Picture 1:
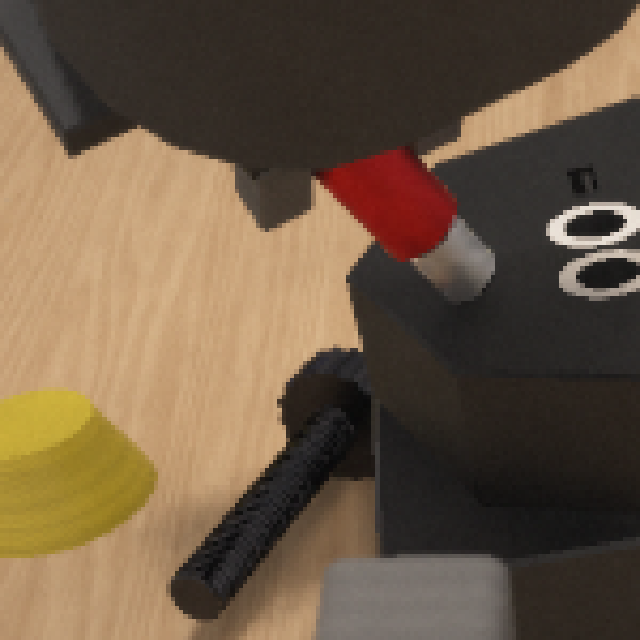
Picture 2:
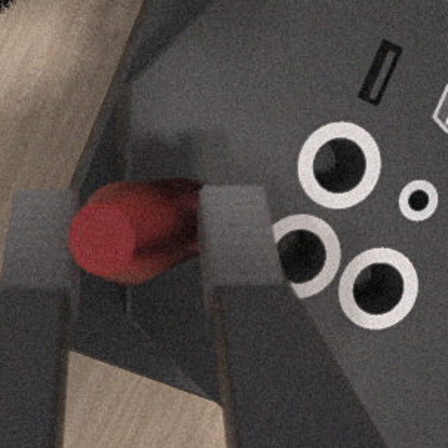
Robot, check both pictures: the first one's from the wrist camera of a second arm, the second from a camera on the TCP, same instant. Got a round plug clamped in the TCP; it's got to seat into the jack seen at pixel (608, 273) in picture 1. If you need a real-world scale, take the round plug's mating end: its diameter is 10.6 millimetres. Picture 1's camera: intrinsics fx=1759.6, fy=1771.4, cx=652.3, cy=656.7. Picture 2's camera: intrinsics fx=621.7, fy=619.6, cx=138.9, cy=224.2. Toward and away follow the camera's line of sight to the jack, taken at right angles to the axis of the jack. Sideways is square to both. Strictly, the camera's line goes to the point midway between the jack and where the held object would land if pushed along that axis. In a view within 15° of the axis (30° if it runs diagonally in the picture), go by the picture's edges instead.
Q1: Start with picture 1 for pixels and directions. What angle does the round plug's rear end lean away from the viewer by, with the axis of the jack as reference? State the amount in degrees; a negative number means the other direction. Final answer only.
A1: -11
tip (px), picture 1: (475, 282)
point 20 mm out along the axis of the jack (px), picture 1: (591, 158)
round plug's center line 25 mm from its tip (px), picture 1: (378, 179)
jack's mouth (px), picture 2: (299, 256)
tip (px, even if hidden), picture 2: (204, 212)
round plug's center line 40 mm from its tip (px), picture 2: (115, 235)
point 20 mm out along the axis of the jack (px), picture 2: (344, 278)
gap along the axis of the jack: 1.9 mm
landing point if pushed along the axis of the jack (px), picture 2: (202, 211)
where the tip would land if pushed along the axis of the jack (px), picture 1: (477, 293)
